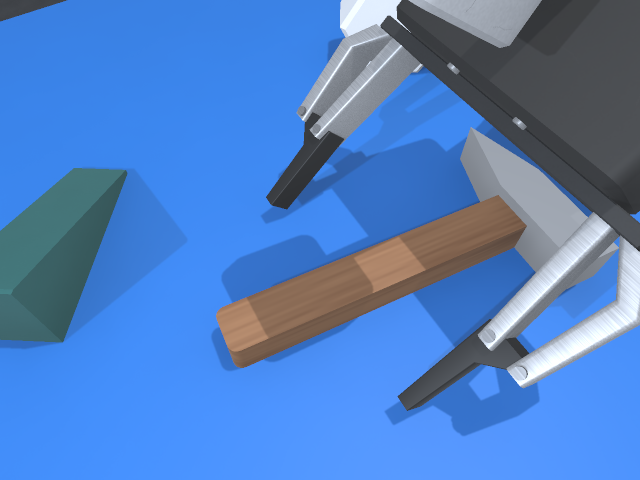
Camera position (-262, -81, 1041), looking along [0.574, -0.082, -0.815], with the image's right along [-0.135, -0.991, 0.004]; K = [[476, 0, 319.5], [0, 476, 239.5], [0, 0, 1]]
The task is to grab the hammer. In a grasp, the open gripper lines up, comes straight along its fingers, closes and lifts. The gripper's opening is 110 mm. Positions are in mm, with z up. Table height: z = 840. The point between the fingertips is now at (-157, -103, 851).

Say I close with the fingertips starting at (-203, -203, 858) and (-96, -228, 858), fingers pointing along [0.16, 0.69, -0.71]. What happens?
It slips out as the fingers close.
